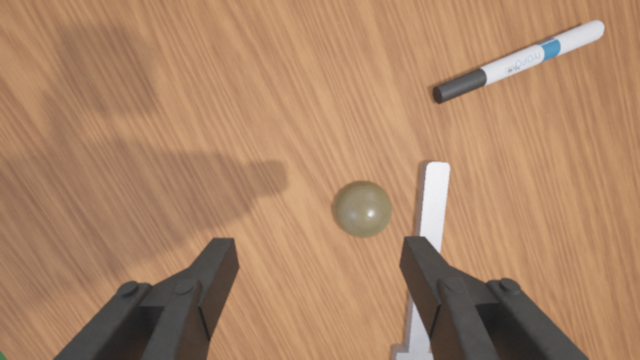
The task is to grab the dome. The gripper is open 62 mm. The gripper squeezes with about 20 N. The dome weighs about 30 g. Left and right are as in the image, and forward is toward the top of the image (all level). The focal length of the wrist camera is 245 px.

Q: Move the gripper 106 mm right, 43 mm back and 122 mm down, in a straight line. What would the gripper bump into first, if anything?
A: Nothing
